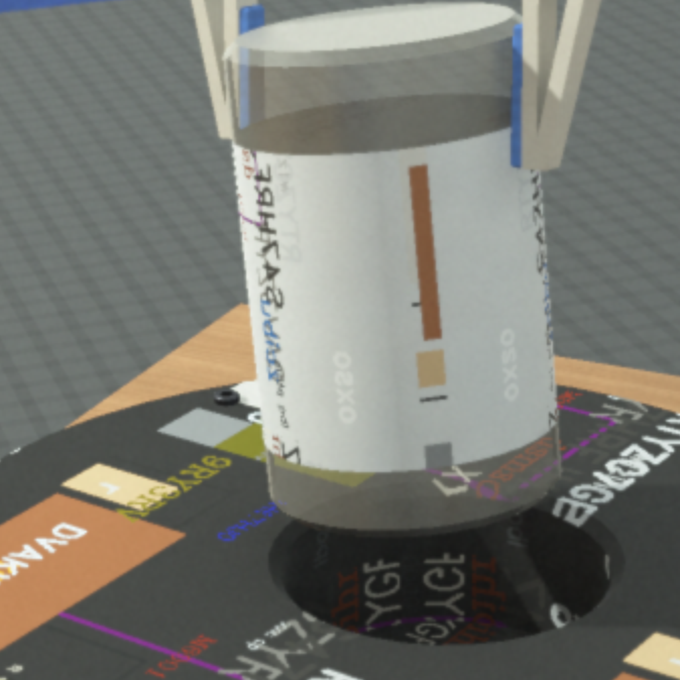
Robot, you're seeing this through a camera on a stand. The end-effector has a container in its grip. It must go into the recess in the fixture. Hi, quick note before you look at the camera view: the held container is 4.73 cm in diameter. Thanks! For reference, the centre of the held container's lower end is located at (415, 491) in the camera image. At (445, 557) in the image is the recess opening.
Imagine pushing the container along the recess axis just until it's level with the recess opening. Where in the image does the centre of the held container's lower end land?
(416, 550)

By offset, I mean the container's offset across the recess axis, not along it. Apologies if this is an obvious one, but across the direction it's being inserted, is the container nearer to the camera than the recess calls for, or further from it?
further

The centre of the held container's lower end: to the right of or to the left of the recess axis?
left

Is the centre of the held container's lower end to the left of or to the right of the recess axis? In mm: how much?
4.7 mm left

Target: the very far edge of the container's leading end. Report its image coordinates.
(417, 450)

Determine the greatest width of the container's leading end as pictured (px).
266

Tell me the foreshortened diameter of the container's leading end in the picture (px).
85

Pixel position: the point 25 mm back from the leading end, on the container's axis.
(402, 344)

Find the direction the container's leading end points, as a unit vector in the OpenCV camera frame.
[0.11, 0.96, 0.27]

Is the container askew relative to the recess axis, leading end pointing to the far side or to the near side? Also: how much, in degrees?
7.3° to the near side

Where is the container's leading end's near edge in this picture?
(414, 536)
